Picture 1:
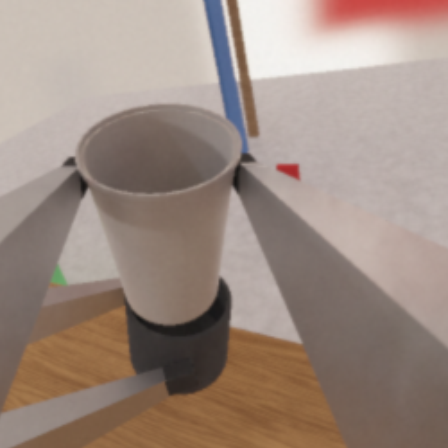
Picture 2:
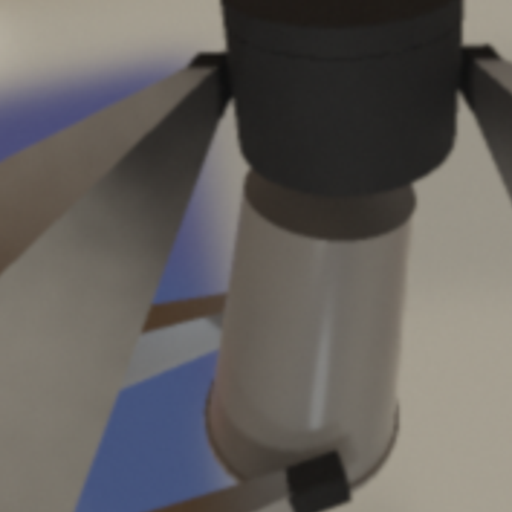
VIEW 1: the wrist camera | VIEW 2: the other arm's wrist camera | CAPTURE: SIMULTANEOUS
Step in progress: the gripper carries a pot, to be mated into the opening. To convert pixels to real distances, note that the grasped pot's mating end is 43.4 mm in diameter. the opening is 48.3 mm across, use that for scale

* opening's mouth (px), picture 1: (178, 296)
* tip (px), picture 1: (171, 282)
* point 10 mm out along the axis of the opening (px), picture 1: (178, 280)
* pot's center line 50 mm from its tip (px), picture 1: (163, 202)
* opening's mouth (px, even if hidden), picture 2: (347, 129)
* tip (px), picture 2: (331, 187)
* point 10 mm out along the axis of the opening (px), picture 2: (348, 162)
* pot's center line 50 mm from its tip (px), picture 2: (312, 338)
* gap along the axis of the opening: 14.2 mm
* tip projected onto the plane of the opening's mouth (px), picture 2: (328, 140)
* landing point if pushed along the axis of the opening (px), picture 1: (171, 304)
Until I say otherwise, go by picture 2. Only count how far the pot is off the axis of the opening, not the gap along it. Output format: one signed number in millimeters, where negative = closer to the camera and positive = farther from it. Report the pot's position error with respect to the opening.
-4.4
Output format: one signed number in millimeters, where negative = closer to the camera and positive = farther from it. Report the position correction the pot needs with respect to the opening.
4.4
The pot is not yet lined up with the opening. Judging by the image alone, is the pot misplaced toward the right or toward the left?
Toward the left
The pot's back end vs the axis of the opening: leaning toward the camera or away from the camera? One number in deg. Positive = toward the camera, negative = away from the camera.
5
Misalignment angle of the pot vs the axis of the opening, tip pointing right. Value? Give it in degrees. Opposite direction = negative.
8
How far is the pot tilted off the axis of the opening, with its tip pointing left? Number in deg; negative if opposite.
-8
